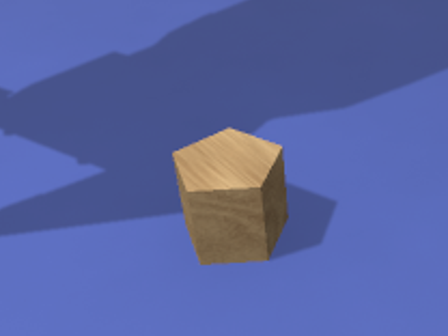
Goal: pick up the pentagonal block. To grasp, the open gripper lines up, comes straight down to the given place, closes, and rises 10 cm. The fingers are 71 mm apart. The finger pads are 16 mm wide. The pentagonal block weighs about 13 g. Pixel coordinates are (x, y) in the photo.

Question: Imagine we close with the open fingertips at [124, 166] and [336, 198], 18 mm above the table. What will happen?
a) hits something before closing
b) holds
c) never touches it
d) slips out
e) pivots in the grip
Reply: b
